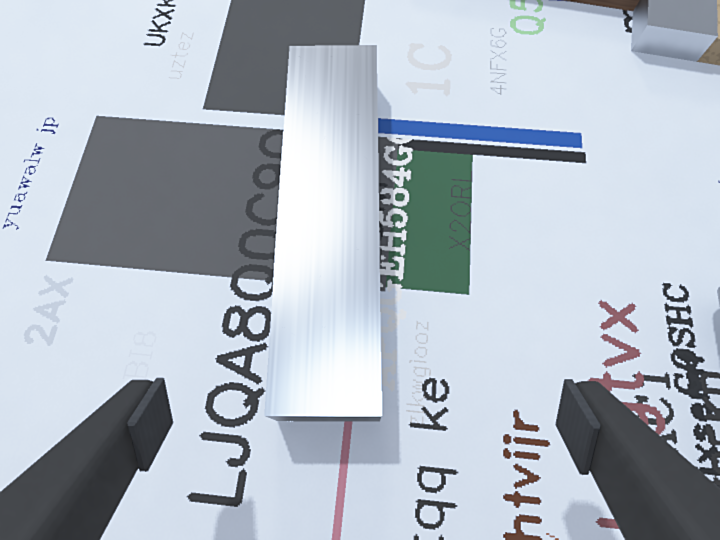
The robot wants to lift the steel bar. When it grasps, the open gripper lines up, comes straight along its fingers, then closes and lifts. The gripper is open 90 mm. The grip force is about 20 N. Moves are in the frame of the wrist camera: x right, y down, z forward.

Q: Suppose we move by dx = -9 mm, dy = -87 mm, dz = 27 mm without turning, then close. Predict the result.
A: The fingers miss it, and close on air.
